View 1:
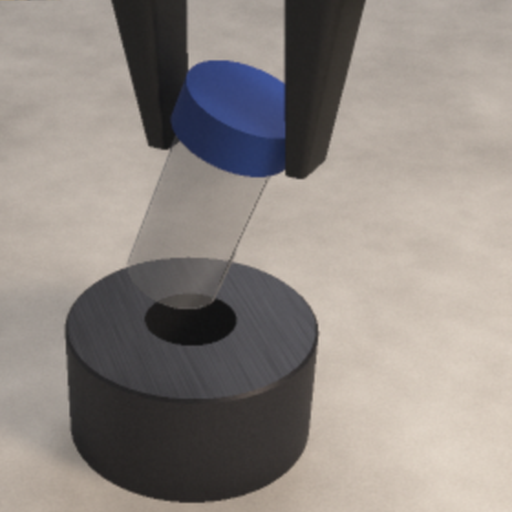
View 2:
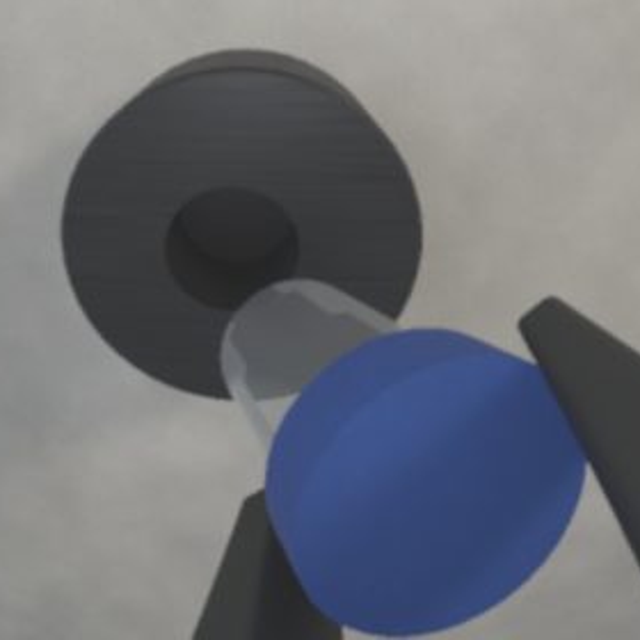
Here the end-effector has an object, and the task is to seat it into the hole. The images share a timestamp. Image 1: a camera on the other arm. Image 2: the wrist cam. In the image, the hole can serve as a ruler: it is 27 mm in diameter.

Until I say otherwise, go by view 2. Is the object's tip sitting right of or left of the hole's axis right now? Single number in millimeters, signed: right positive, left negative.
11.8
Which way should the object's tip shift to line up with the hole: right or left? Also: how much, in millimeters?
Left, 11.8 mm
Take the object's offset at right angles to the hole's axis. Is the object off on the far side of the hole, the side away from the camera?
Yes
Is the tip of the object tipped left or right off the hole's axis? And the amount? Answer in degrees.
Left, 12 degrees
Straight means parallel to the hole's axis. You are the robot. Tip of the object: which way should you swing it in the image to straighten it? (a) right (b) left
a
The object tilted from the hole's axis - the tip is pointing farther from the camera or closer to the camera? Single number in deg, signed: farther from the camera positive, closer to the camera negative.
15
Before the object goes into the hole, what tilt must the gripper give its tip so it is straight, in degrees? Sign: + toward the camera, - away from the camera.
+15°
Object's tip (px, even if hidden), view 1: (172, 278)
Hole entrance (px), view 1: (190, 318)
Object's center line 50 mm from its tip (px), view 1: (235, 128)
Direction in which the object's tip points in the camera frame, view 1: [-0.30, 0.69, 0.66]
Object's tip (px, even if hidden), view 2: (294, 351)
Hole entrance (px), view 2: (231, 251)
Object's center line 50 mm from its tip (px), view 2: (416, 473)
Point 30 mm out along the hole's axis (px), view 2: (223, 322)
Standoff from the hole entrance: 23.0 mm
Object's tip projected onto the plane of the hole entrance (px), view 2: (290, 294)
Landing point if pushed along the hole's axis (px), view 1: (171, 346)
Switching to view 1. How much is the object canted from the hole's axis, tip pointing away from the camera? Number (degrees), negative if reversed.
7
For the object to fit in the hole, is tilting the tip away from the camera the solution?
No
